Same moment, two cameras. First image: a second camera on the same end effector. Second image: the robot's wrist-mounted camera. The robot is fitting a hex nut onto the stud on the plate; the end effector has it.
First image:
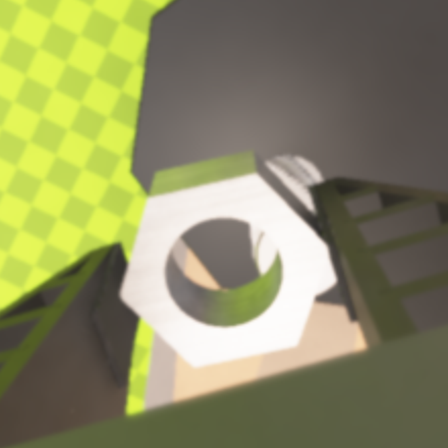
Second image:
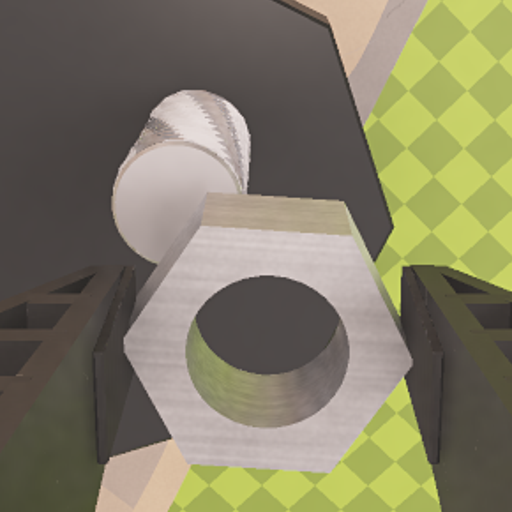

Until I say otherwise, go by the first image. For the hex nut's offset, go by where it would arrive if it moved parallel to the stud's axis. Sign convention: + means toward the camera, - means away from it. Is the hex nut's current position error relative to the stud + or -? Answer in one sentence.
The error is +.

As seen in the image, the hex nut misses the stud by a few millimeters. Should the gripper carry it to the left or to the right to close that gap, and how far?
To the right, 15 mm

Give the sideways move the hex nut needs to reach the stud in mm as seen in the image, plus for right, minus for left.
+15 mm

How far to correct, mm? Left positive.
-15 mm
